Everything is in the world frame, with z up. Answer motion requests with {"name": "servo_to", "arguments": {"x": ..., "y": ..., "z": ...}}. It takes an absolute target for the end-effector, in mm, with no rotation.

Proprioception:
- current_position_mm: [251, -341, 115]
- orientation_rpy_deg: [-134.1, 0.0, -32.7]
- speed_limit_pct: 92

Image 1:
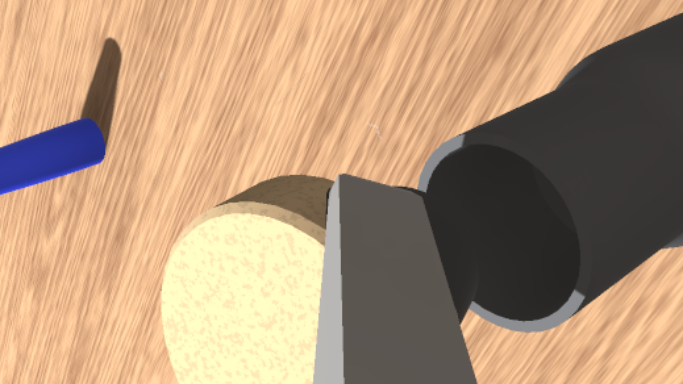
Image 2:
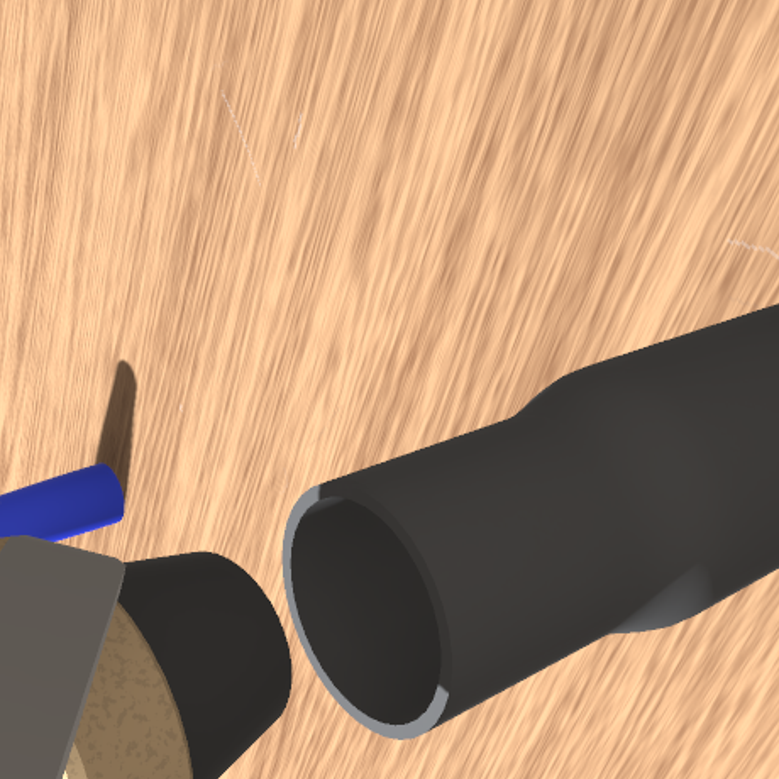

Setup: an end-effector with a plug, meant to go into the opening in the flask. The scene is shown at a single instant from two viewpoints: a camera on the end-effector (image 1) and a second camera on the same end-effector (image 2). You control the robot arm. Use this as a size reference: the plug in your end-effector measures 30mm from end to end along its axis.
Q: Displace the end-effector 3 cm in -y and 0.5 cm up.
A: {"name": "servo_to", "arguments": {"x": 251, "y": -371, "z": 120}}
